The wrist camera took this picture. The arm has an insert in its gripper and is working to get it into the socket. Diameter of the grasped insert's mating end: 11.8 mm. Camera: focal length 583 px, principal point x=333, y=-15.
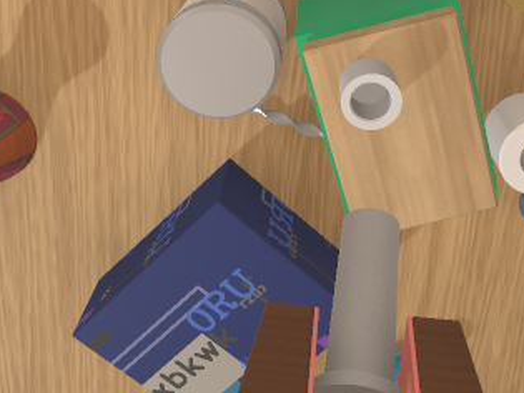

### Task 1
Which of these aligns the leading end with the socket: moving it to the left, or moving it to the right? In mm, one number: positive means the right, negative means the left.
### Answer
5.1
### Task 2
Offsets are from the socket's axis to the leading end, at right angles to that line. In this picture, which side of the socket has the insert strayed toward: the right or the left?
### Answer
It has strayed toward the left.
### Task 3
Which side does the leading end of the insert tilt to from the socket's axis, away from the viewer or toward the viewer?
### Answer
Toward
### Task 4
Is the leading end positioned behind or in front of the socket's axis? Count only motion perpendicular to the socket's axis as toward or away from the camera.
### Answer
In front
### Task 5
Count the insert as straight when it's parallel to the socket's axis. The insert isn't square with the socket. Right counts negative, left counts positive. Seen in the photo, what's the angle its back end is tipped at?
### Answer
12°
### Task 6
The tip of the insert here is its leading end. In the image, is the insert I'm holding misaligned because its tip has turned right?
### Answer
Yes
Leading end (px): x=371, y=225
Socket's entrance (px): x=371, y=102
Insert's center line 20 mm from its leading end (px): x=363, y=325
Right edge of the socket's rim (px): x=391, y=99
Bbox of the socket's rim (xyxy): [351, 83, 391, 120]
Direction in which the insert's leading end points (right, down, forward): [0.13, -0.56, 0.82]
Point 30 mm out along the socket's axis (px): x=381, y=154
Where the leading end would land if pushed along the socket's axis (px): x=353, y=95
